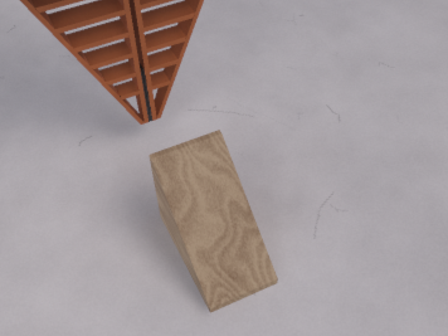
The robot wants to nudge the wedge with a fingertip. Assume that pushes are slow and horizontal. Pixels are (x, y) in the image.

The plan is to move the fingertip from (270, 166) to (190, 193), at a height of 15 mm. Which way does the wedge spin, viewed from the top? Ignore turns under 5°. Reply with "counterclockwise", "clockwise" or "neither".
counterclockwise
